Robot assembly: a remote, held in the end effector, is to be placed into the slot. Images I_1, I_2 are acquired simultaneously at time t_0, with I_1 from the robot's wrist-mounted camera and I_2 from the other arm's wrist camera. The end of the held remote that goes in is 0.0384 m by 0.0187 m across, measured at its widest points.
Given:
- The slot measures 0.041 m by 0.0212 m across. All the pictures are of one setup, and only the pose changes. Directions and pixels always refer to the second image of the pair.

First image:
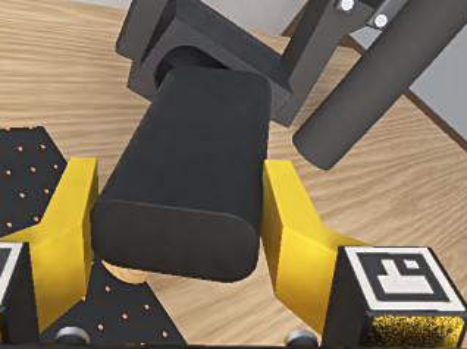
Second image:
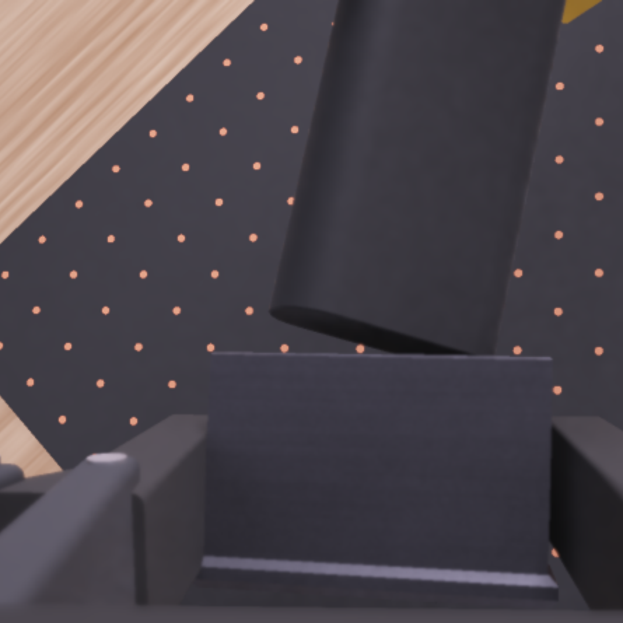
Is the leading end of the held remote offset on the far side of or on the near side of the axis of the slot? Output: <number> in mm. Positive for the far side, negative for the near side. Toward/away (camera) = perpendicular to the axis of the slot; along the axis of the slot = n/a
-2.1
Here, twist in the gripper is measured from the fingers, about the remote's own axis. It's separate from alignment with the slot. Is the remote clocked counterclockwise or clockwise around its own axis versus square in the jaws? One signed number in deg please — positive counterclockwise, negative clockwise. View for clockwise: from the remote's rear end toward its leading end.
0
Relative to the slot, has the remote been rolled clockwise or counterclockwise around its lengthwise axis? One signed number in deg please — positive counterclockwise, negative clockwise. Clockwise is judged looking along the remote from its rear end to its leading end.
+33
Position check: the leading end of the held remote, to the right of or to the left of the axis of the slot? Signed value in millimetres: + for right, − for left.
-1.6
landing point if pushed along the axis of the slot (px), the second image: (381, 365)
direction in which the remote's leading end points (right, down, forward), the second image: [-0.21, 0.97, -0.10]
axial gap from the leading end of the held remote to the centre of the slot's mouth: 4.1 mm

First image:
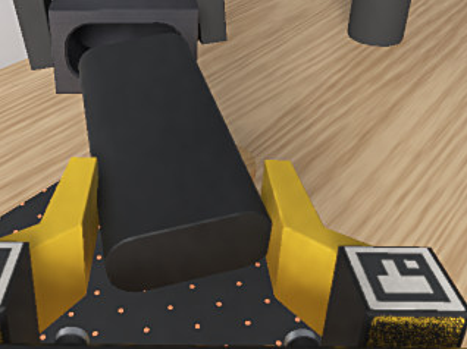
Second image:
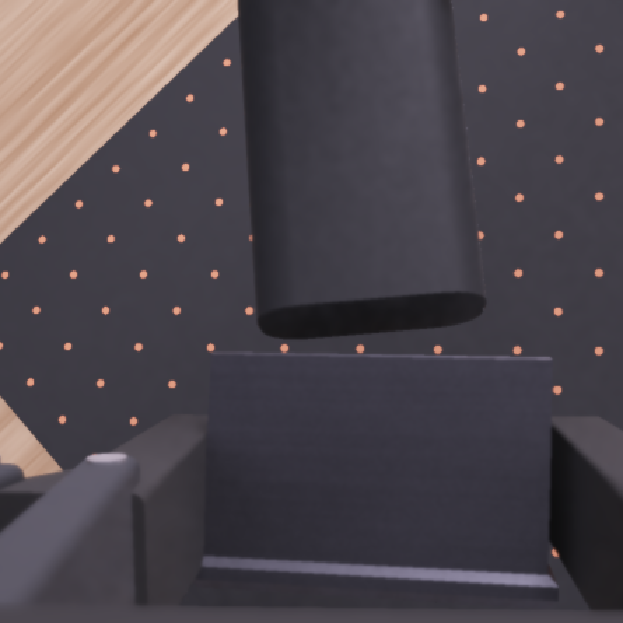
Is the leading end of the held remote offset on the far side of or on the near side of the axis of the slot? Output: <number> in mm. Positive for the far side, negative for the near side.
+0.8
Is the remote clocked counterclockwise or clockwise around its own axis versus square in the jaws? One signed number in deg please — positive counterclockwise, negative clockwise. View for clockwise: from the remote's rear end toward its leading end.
+7
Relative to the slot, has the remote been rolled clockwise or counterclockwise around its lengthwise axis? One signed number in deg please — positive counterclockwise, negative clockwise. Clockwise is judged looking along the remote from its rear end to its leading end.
+8
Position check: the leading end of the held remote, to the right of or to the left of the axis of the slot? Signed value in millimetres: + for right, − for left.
-3.4
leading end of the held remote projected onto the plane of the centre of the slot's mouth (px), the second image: (369, 367)
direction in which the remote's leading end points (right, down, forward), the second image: [0.08, 0.97, -0.21]
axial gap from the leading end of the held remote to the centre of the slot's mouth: 8.3 mm

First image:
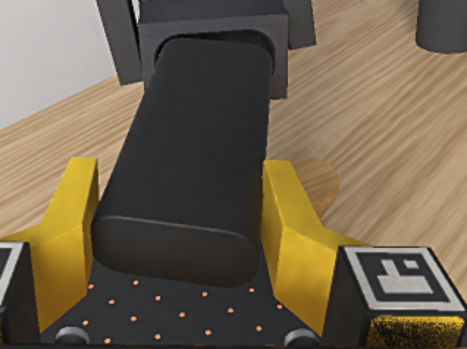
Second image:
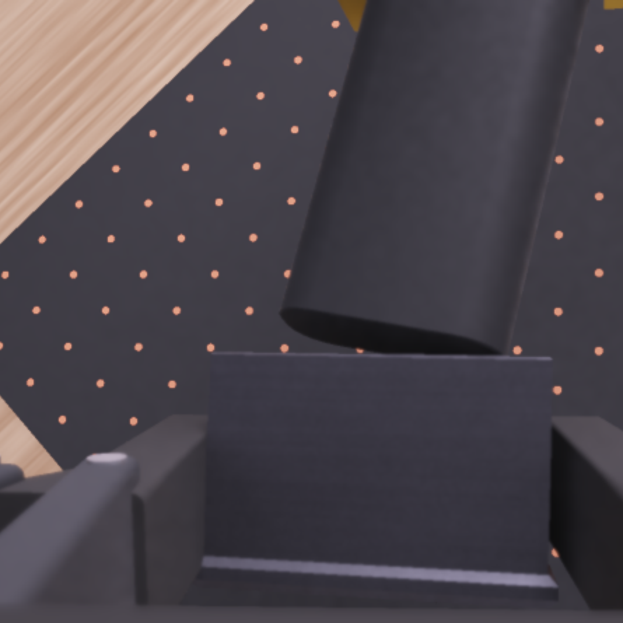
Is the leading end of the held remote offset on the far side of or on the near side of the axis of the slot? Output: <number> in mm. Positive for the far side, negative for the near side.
-1.0
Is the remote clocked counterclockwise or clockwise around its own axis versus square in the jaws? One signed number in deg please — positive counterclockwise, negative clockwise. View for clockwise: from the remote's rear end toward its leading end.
+1
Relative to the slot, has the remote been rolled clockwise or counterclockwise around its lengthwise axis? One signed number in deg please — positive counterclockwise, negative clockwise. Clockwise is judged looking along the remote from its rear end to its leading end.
-5
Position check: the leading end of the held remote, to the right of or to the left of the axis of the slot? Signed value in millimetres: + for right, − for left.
-0.2
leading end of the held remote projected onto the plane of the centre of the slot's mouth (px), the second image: (389, 366)
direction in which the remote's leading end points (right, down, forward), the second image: [-0.25, 0.95, -0.18]
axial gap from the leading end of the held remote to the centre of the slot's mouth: 4.2 mm

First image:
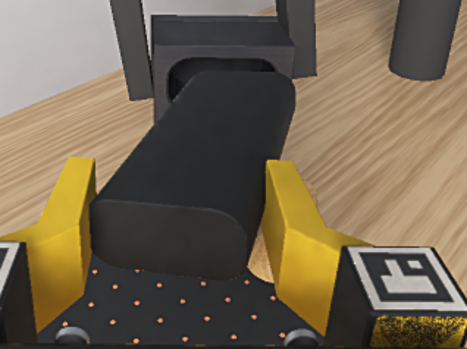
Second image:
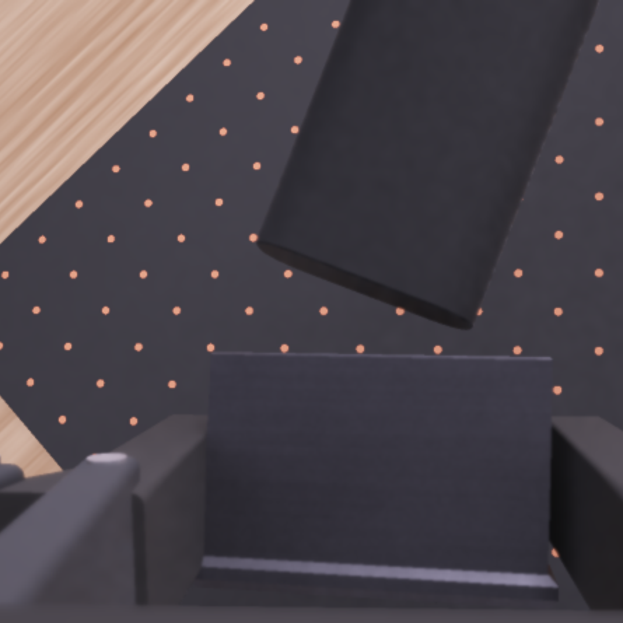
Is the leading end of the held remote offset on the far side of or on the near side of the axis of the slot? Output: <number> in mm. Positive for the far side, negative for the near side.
-1.2
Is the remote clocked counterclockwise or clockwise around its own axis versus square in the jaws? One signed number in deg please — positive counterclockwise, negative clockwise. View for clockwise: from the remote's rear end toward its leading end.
+7
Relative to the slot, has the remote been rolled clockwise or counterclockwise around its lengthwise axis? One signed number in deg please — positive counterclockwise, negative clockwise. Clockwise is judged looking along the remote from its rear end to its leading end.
+7
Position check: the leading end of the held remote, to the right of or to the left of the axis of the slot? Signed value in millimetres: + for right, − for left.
-5.0
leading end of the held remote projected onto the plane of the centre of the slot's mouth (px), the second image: (360, 365)
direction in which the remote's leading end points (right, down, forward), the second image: [-0.36, 0.93, -0.01]
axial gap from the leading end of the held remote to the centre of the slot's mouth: 13.0 mm

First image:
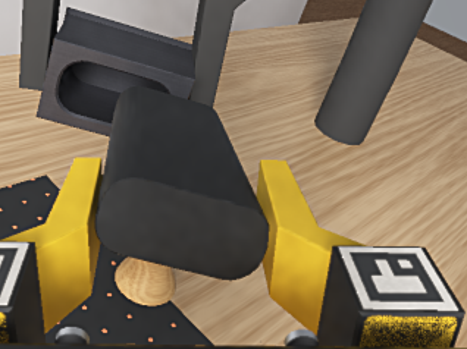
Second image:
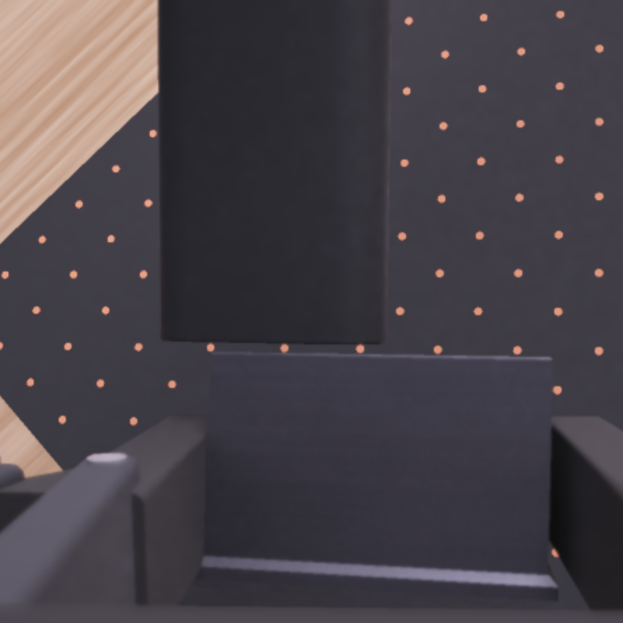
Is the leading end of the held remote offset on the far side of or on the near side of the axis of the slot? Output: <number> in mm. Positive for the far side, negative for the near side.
+4.3
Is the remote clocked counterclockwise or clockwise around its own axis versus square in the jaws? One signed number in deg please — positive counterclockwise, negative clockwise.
-16
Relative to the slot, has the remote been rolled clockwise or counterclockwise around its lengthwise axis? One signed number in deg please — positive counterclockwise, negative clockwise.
0
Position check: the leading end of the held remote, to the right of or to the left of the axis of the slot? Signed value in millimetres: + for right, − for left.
-19.9
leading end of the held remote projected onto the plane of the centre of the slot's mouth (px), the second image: (272, 365)
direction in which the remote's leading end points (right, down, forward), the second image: [-0.01, 1.00, 0.10]
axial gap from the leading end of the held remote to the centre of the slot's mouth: 4.1 mm

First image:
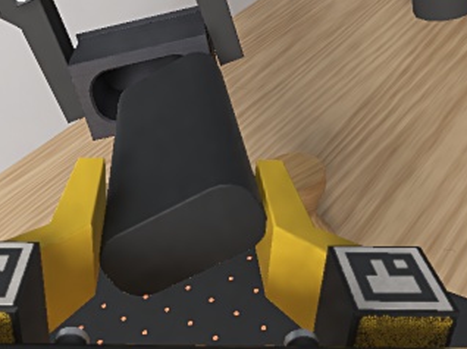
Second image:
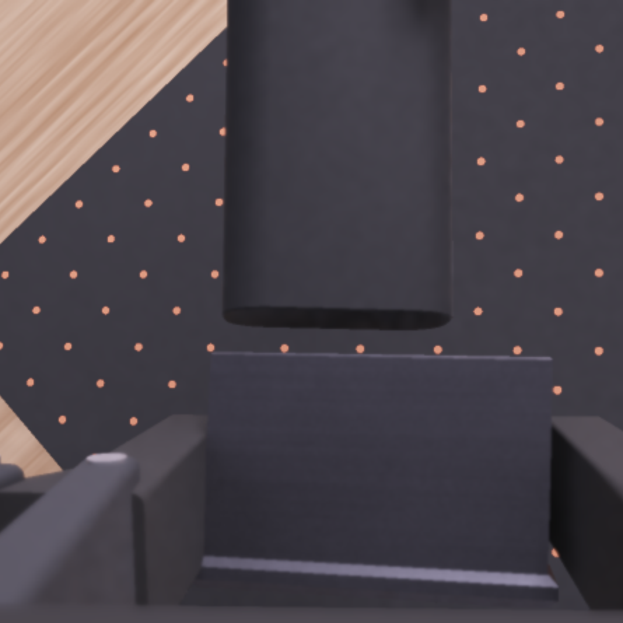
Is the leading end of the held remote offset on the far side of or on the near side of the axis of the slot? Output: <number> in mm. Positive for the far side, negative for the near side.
+0.8
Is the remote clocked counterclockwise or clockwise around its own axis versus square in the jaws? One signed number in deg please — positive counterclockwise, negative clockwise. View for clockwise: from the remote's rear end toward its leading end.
+31
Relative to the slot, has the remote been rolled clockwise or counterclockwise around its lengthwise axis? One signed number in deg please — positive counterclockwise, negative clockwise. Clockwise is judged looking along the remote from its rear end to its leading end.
+16
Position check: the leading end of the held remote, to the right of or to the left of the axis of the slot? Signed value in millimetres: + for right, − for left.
-9.2
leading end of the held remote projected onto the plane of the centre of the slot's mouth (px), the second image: (335, 365)
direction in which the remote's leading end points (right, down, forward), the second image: [0.00, 1.00, -0.08]
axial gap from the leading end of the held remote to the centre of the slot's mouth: 7.7 mm
